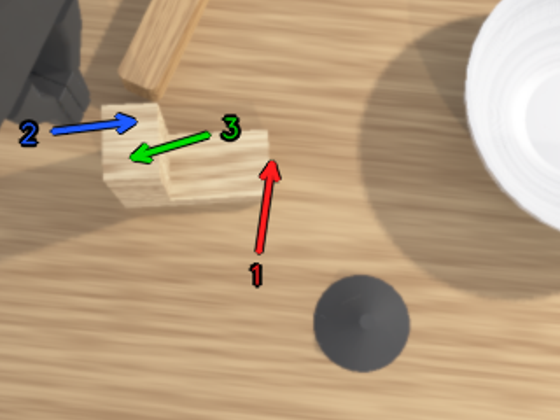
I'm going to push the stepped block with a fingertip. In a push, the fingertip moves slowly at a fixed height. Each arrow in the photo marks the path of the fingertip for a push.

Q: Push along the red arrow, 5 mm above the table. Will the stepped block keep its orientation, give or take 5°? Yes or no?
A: No
